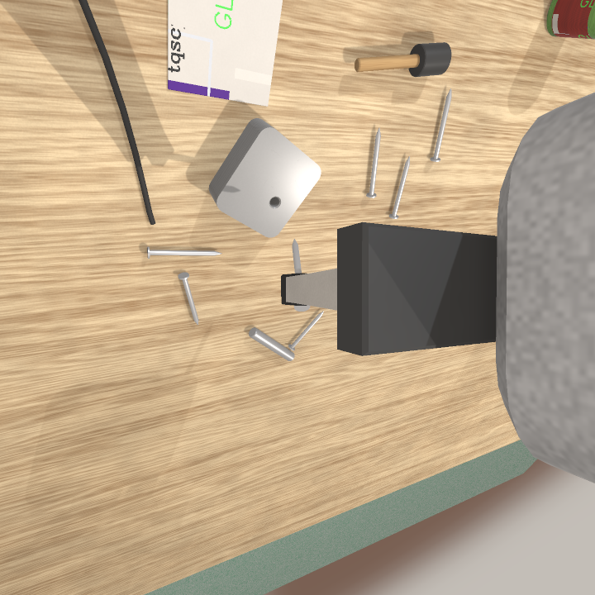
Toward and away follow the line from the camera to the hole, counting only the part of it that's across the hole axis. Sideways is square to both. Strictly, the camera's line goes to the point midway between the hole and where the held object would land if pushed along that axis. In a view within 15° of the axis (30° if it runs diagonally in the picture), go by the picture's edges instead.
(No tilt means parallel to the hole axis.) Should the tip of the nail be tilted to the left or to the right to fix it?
The tip should be tilted to the left.
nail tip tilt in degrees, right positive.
21
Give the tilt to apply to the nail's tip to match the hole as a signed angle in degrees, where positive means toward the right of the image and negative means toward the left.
-21°
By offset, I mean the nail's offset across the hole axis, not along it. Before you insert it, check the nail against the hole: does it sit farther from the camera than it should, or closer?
Farther
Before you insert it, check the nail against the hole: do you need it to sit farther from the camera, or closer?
Closer
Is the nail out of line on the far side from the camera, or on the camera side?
On the far side from the camera, 3.5 mm.
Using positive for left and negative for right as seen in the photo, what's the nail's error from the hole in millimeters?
+4.8 mm
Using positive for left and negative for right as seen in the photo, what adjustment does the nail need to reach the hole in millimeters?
-4.8 mm
